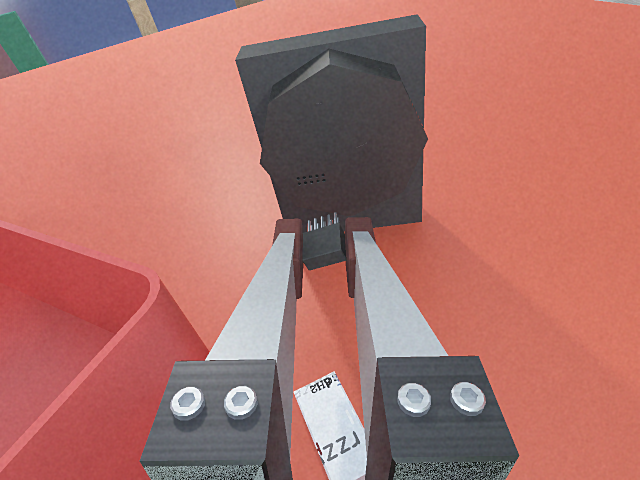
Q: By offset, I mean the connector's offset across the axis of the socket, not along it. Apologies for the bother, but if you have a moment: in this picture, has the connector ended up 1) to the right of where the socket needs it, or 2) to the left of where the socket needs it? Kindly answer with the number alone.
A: 1
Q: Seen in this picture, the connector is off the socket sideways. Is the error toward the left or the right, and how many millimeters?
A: Toward the right, 4.8 mm
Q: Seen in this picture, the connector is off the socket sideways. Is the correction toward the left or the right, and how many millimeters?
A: Toward the left, 4.8 mm
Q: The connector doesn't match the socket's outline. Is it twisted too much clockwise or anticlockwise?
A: anticlockwise
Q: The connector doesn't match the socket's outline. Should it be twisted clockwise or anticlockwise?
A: clockwise
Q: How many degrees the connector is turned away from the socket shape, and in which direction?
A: 12° counterclockwise
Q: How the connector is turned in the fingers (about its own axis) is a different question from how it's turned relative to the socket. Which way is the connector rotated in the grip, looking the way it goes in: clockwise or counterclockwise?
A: counterclockwise
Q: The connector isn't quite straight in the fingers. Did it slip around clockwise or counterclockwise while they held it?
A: It slipped around counterclockwise, 20 degrees.
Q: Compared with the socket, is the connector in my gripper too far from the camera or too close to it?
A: It's too far from the camera.
